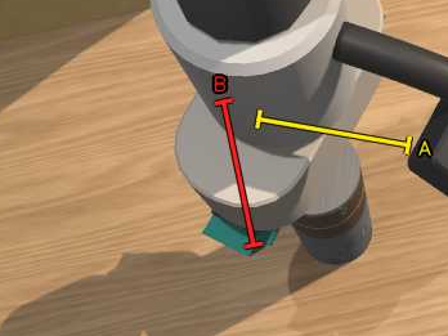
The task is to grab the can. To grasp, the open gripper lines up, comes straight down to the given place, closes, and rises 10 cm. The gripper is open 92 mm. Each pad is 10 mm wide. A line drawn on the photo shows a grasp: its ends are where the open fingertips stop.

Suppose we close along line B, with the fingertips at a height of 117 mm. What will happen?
The fingers miss it, and close on air.
